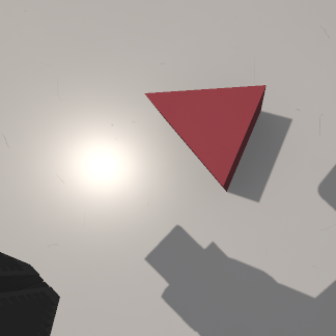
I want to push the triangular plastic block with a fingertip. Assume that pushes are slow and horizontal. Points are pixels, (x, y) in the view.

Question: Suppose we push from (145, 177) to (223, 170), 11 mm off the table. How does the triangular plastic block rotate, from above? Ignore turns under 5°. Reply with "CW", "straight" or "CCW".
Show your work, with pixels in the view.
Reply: In the view, it goes mostly right.
The center of mass is at (214, 131). Projected to the push's height, it's at (215, 135).
The push's line passes below the center of mass.
Pushing right, below the center of mass, turns it counterclockwise.
Answer: CCW
